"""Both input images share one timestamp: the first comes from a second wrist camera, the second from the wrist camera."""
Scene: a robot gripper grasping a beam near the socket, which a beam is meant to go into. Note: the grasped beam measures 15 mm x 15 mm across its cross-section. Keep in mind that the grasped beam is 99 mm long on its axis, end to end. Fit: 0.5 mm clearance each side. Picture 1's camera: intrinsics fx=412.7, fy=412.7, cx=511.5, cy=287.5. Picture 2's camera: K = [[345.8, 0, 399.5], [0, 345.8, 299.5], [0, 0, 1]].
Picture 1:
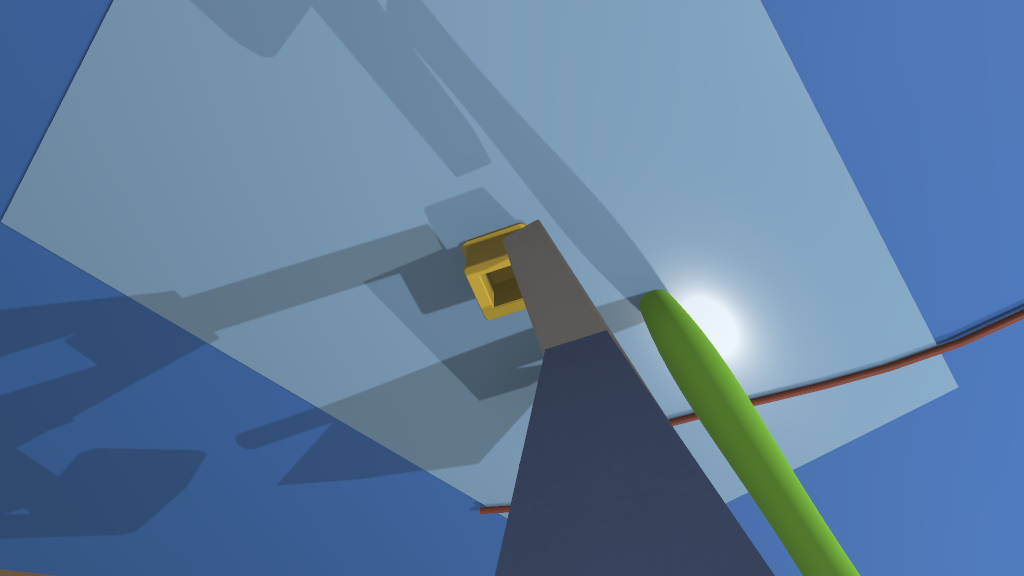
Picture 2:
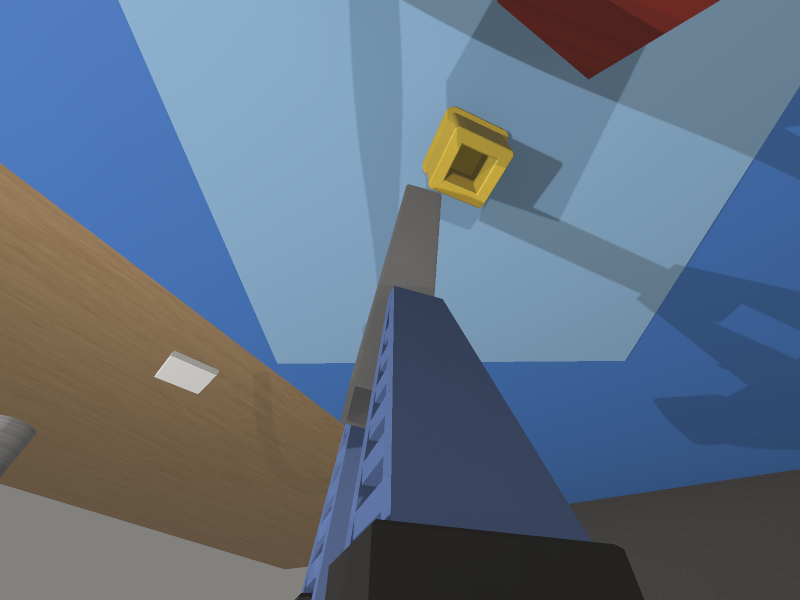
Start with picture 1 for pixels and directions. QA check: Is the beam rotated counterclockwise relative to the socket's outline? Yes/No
Yes
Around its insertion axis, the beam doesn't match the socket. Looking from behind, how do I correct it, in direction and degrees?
Clockwise by 9°
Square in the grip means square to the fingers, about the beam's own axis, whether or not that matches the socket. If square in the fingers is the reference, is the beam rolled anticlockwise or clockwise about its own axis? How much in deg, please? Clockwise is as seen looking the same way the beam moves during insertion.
7° anticlockwise
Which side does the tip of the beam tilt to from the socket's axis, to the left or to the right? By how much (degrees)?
6° left
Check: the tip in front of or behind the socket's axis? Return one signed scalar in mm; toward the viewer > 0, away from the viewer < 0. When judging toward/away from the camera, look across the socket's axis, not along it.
21
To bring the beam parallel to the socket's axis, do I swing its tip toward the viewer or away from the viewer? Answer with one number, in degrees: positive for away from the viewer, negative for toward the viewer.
-1
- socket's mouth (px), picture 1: [505, 286]
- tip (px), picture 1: [529, 246]
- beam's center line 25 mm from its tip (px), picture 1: [544, 276]
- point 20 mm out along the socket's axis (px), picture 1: [507, 313]
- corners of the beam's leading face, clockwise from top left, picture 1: [501, 239], [538, 218], [556, 252], [520, 272]
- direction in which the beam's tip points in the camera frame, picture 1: [-0.15, -0.46, 0.87]
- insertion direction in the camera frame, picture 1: [-0.04, -0.50, 0.87]
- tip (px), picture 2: [419, 205]
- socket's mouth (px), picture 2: [470, 170]
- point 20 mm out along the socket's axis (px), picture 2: [477, 191]
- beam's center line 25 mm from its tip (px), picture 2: [414, 234]
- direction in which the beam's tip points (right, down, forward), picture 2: [0.12, -0.63, 0.77]
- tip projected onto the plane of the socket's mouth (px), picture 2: [419, 195]
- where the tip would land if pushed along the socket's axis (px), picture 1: [527, 235]
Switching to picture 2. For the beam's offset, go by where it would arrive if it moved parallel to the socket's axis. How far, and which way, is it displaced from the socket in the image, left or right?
23 mm left
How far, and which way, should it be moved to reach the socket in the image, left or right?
23 mm right
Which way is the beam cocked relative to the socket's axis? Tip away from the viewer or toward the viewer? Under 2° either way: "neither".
away
